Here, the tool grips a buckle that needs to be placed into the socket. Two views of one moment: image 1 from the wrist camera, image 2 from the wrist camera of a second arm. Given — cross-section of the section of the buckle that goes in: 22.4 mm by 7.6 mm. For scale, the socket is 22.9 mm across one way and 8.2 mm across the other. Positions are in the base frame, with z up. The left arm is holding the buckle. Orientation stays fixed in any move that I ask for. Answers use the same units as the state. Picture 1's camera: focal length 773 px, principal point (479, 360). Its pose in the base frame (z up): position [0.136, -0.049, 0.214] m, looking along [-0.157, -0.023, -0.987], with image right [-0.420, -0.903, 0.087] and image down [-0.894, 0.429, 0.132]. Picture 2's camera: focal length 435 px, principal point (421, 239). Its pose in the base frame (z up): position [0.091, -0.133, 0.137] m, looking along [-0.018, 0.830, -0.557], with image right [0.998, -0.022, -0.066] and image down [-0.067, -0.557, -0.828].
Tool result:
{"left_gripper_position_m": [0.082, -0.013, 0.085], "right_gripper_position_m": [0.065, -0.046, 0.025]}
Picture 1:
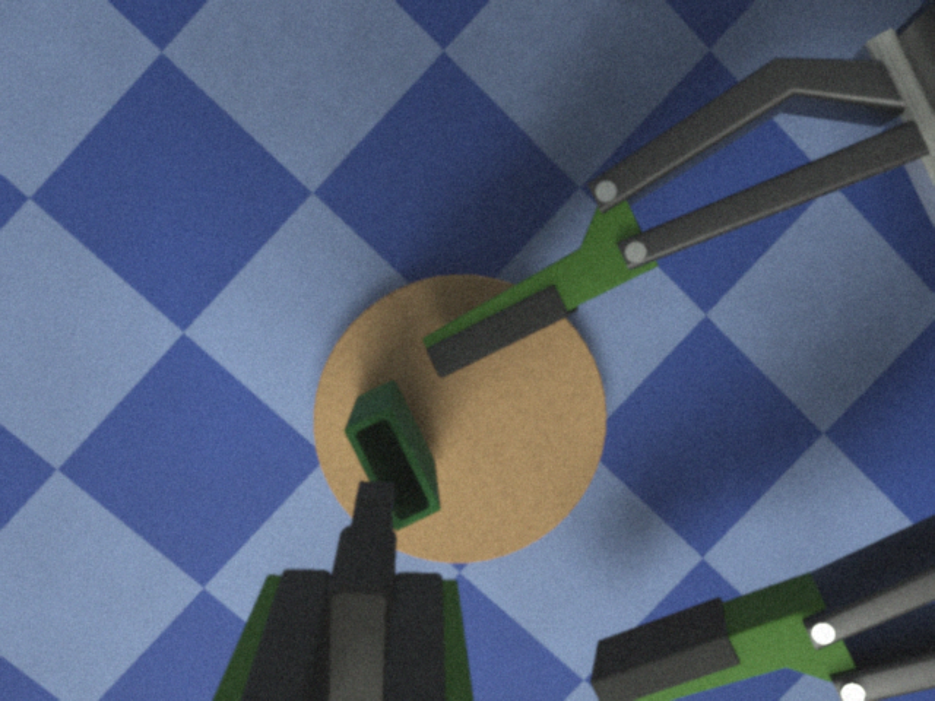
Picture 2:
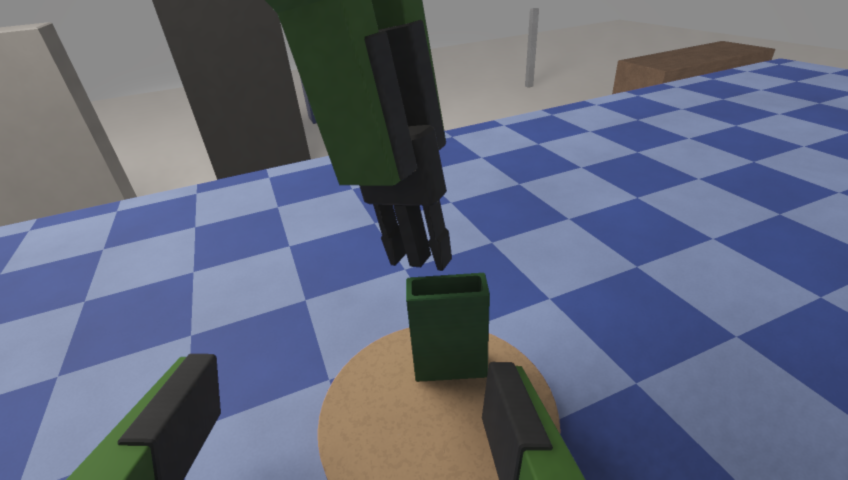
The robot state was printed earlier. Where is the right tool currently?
[0.065, -0.046, 0.025]
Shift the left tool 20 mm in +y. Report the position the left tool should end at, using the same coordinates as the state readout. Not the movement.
[0.082, 0.007, 0.085]
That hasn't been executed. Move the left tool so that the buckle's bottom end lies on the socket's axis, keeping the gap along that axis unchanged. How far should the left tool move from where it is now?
[0.008, -0.008, 0.000]
